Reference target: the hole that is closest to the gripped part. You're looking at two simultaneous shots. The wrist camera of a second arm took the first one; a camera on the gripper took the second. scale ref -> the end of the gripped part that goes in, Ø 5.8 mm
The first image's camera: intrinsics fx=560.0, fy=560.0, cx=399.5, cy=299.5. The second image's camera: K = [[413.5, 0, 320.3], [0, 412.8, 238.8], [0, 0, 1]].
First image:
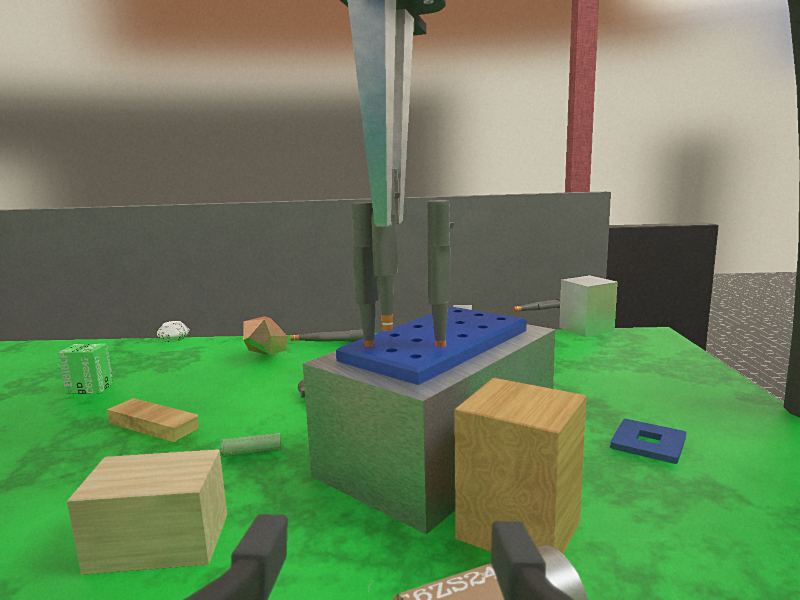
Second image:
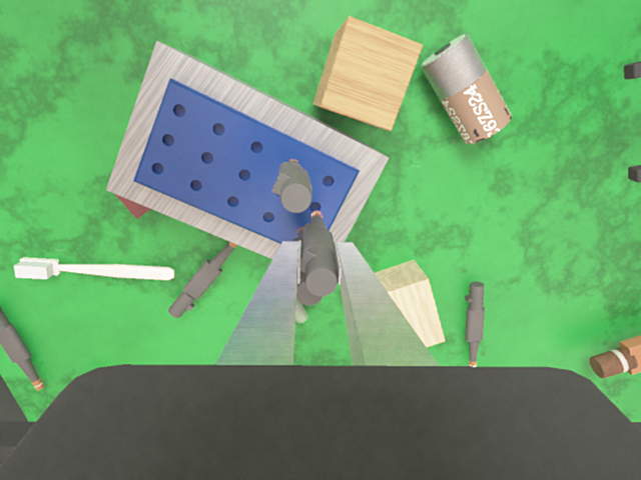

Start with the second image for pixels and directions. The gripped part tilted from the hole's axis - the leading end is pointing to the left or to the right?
right
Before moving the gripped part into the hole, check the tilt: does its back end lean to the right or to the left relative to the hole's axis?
left
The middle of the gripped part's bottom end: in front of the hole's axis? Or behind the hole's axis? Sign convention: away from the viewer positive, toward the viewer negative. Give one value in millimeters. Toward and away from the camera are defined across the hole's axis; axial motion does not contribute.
1.7
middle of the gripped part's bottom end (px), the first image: (387, 329)
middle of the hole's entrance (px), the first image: (391, 350)
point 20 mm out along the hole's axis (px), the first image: (390, 313)
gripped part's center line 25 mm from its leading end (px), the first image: (386, 282)
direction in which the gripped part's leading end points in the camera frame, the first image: [0.03, 0.98, 0.19]
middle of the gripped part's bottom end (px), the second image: (316, 215)
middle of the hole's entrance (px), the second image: (315, 207)
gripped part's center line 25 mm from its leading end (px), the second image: (317, 230)
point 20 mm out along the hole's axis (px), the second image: (317, 217)
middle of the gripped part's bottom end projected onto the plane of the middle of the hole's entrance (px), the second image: (315, 210)
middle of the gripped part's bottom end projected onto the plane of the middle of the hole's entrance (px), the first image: (388, 350)
